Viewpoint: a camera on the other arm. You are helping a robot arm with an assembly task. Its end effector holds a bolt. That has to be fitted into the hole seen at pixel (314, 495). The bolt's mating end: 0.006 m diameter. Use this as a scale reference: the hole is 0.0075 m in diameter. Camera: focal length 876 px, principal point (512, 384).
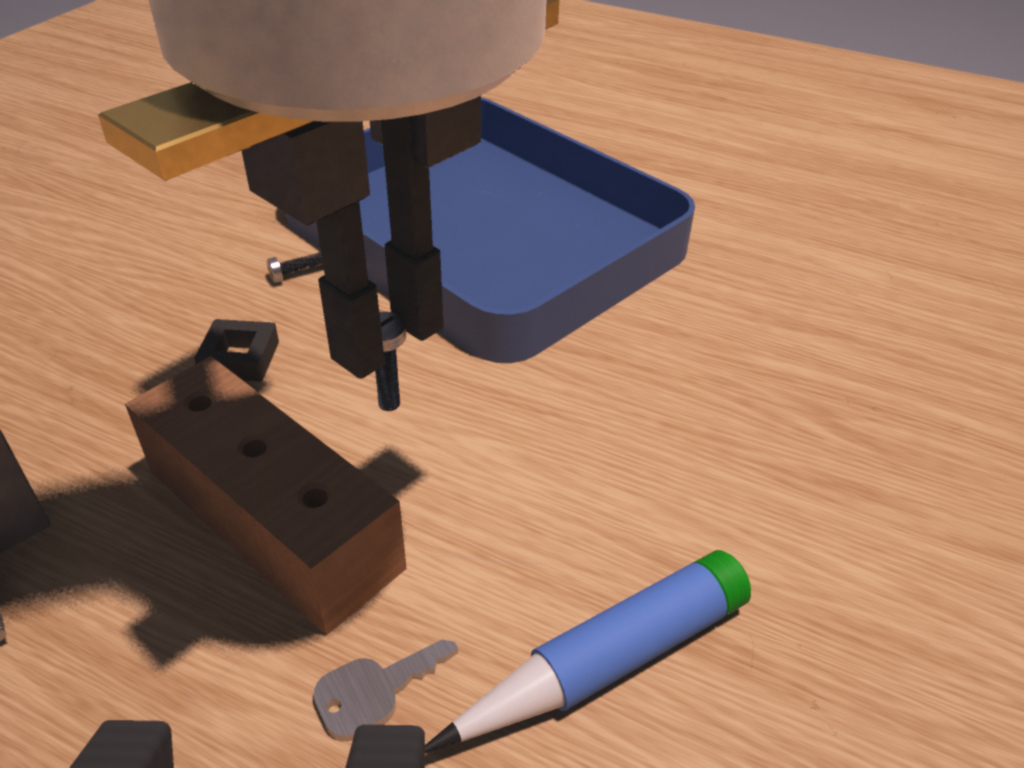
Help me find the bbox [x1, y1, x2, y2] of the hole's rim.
[301, 485, 327, 505]
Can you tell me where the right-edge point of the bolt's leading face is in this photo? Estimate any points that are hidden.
(400, 402)
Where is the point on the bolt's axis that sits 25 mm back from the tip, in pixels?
(382, 331)
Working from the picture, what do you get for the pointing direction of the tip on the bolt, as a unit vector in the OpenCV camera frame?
[-0.03, 0.73, 0.68]
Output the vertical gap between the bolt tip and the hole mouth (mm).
37.6 mm
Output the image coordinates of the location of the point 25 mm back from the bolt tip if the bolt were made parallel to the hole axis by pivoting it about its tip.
(381, 331)
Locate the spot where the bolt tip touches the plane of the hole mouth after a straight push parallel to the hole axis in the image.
(399, 496)
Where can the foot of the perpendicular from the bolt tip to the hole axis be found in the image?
(295, 403)
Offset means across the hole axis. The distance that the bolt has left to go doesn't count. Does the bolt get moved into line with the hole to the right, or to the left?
left
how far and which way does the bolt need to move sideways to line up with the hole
24.1 mm left
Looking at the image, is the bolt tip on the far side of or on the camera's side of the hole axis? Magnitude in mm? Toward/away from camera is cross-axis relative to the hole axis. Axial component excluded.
Camera's side, 6.1 mm
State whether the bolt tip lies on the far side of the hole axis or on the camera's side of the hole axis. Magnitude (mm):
Camera's side, 6.1 mm
